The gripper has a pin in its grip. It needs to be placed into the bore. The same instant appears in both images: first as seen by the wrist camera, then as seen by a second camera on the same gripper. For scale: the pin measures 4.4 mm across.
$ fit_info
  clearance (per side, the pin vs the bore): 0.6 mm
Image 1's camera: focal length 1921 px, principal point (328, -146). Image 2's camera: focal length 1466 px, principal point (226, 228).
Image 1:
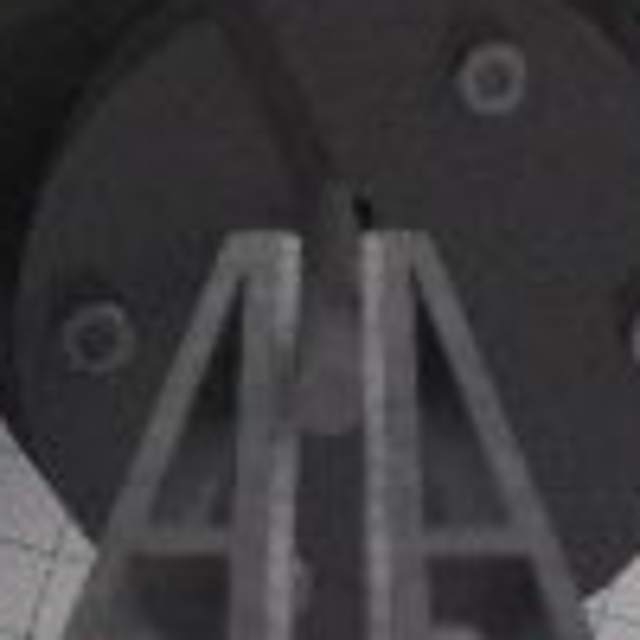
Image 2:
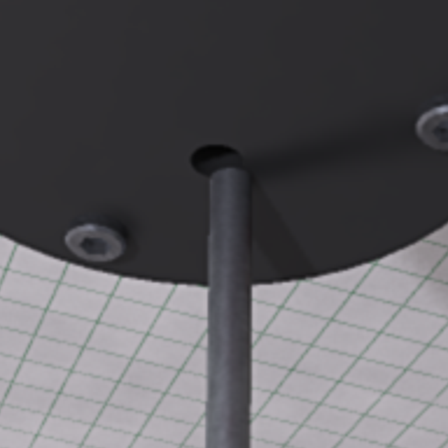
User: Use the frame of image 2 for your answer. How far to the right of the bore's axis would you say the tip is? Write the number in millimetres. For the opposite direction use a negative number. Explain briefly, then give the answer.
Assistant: Tip at (231, 179), bore at (217, 161)
Gap along the axis ≈ 0.5 mm
Pushed straight in, it lands at (231, 175)
Its miss has a component of 15.7 px to the right
Scale that way ≈ 9.51 px/mm
Offset = 15.7 / 9.51 = 1.7 mm
So: 1.7
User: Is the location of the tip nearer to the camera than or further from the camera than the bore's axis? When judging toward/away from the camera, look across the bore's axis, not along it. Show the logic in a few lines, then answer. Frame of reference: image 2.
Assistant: Image 2: tip at (231, 179), bore at (217, 161)
Image 1: tip at (328, 203), bore at (345, 224)
Let g be the gap along the axis, d the offset away from image 2's camera, and s the offset to the right in image 2
s ≈ 1.7 mm
In image 2 it looks 1.7 mm out along the axis: 0.78 g + 0.63 d = 1.7
In image 1 it looks -2.2 mm out along the axis: 0.32 g - 0.92 d - 0.23 s = -2.2
Solving: g = 0.5 mm, d = 2.1 mm
So: Further
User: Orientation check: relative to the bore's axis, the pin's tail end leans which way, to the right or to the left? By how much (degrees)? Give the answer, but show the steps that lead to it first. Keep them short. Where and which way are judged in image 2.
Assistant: Tip at (231, 179)
20 mm back along its center line: (229, 353)
If it were straight, that would be at (217, 339)
The difference has a component of 13.3 px to the right
At about 10.18 px/mm, that's 13.3 / 10.18 = 1.3 mm
Its tail end leans asin(1.3 / 20) = 4° that way, so its tip points to the left
So: Right, 4°
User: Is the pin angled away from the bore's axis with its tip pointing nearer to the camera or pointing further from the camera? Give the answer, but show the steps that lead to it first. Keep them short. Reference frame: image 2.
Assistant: If it were straight, the pin would be seen about 52° from end-on
It's seen about 59° from end-on
Its tail end leans 59 - 52 = 7° further from the camera, so its tip points nearer to the camera
So: Nearer
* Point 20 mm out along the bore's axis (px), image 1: (362, 302)
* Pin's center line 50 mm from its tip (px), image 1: (328, 339)
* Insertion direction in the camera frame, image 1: [-0.06, -0.13, 0.99]
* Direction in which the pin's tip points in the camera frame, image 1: [0.00, 0.00, 1.00]
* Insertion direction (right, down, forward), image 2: [0.07, -0.80, 0.59]
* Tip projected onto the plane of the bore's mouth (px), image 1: (328, 201)
